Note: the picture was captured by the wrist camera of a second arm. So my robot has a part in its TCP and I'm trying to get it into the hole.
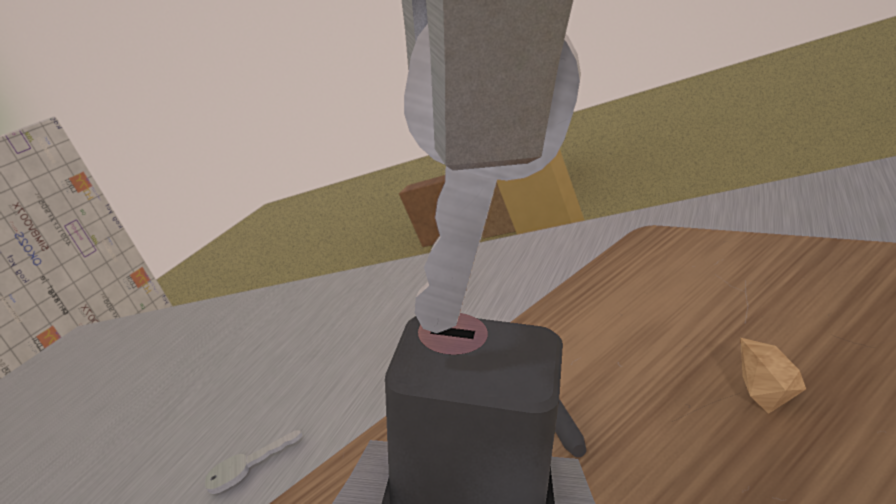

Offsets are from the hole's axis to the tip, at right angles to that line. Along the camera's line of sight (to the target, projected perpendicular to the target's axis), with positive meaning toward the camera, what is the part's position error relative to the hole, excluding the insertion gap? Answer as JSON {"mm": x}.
{"mm": 13}

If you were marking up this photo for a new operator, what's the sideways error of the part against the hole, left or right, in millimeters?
Left, 4 mm

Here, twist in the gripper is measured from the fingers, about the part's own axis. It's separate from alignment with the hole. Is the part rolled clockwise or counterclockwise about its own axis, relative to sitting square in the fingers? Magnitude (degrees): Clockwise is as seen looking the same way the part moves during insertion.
clockwise, 26°

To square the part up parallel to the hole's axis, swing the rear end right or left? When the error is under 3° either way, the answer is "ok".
left

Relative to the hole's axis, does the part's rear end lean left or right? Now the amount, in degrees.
right, 11°

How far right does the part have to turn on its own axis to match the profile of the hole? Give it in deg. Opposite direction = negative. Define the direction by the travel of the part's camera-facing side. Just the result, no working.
1

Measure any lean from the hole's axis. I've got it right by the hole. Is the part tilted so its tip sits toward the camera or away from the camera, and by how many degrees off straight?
Tip away from the camera, 3°

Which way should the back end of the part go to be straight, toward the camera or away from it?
Away from the camera, by 3°.
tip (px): (431, 326)
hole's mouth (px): (452, 332)
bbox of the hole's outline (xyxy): [429, 325, 475, 339]
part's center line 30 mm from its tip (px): (466, 187)
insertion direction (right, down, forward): [-0.01, 0.86, 0.50]
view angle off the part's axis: 51°
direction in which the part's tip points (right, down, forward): [-0.20, 0.82, 0.54]
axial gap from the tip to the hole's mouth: 11 mm
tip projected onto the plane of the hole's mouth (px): (431, 372)
